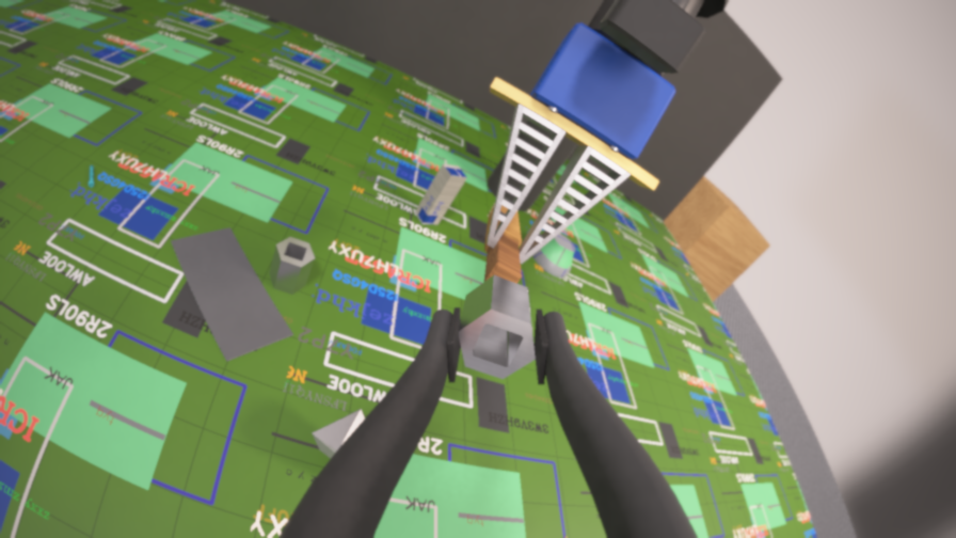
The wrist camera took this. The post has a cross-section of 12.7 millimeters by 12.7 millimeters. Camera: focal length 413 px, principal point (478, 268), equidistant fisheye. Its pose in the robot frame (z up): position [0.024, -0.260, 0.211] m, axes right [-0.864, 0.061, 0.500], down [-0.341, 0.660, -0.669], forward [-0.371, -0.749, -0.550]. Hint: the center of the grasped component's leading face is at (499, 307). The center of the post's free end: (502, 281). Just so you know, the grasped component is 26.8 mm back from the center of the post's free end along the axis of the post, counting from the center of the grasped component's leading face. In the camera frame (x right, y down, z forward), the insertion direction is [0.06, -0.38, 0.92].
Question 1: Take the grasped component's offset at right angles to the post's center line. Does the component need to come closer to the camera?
No.
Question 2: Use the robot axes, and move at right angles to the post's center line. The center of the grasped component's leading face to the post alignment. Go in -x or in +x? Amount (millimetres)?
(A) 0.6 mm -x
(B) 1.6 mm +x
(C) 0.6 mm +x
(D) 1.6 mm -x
D
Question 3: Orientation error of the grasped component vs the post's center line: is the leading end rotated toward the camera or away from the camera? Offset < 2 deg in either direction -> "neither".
neither
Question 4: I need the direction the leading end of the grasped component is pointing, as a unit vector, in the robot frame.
[-0.27, -0.93, -0.23]
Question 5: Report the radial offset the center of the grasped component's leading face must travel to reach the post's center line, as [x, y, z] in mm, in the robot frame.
[-1.6, 0.6, -0.4]
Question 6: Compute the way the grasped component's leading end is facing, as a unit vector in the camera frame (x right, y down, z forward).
[0.07, -0.37, 0.93]
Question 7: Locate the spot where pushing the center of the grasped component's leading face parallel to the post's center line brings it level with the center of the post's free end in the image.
(499, 278)
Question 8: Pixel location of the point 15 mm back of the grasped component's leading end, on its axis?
(498, 326)
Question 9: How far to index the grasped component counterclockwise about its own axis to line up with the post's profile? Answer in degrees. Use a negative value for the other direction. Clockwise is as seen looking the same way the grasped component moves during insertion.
-9
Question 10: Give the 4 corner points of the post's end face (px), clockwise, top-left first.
(498, 265), (519, 277), (506, 296), (485, 285)
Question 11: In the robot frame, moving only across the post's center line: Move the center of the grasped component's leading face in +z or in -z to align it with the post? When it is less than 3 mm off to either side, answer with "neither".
neither
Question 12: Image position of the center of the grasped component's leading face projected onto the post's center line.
(502, 310)
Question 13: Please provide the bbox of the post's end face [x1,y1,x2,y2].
[485, 265, 519, 296]
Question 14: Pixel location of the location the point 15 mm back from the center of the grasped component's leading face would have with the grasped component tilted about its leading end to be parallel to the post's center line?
(498, 327)
